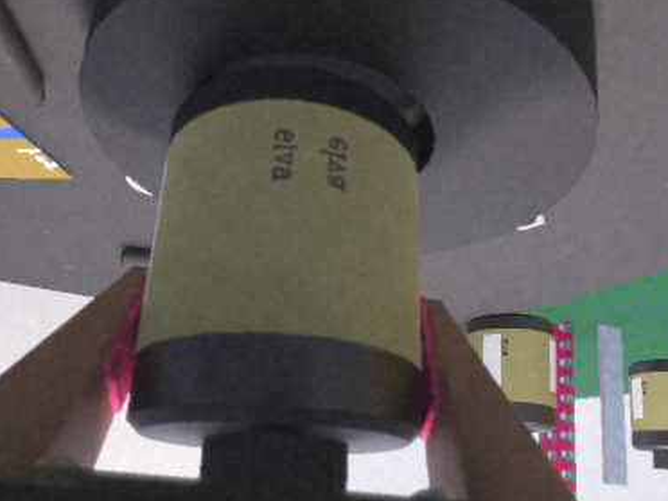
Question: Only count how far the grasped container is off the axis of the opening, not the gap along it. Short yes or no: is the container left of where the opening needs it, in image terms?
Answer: Yes
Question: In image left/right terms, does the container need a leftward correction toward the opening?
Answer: No
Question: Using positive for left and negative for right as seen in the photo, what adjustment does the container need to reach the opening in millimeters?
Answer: -3 mm
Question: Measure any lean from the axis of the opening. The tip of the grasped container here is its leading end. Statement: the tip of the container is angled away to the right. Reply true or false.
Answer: false
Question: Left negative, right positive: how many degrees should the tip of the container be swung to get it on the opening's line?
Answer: 2°
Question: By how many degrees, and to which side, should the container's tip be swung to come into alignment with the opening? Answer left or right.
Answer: 2 degrees, right
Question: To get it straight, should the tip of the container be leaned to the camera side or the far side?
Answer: Lean it 5° to the camera side.
